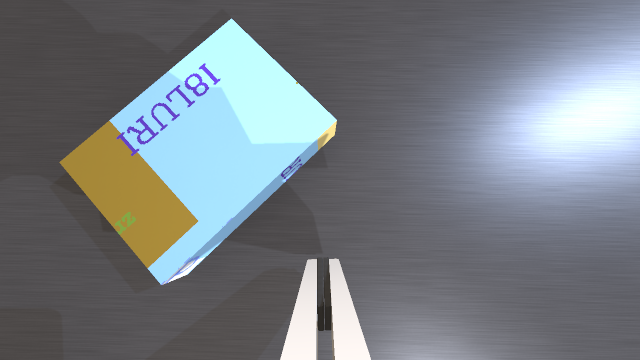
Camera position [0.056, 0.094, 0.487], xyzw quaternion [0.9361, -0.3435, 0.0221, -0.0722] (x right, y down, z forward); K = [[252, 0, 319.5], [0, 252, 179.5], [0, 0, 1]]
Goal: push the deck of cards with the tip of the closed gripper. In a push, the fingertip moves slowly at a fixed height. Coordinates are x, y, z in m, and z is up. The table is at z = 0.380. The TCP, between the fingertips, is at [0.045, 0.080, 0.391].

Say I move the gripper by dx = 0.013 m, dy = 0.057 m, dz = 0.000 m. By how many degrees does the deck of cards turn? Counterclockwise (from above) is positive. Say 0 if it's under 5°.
24

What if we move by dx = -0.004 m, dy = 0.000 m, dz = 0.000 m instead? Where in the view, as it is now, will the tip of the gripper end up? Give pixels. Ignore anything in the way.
[315, 275]

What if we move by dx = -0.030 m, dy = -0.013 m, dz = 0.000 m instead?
[280, 356]

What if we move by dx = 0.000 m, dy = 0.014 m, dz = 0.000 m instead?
[299, 239]

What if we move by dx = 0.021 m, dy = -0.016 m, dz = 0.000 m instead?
[396, 264]
